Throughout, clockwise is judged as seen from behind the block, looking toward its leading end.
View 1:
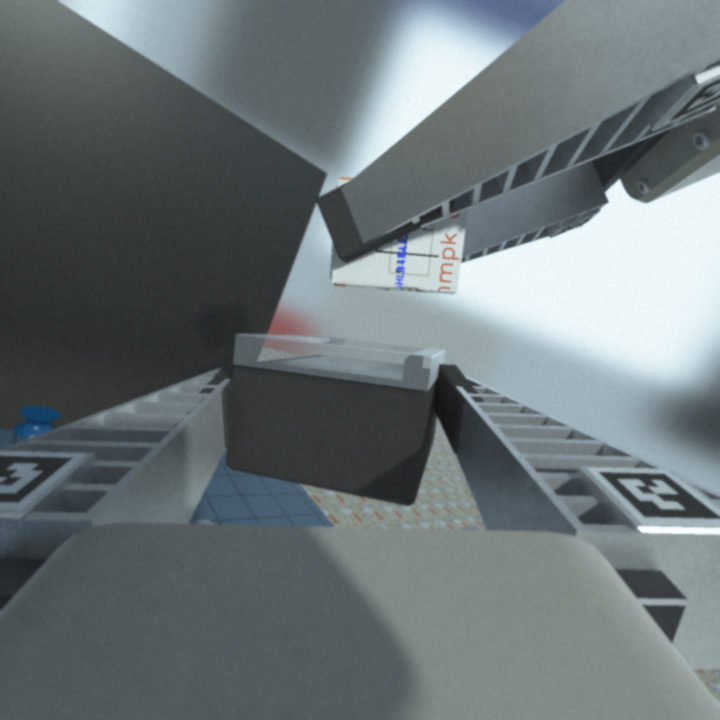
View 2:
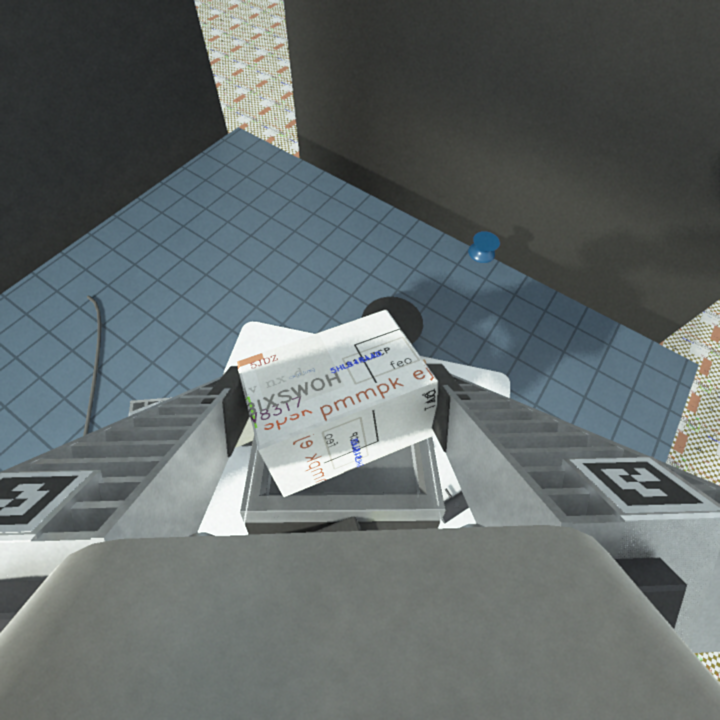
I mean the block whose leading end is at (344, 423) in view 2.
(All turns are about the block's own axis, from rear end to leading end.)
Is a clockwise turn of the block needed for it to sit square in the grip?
Yes
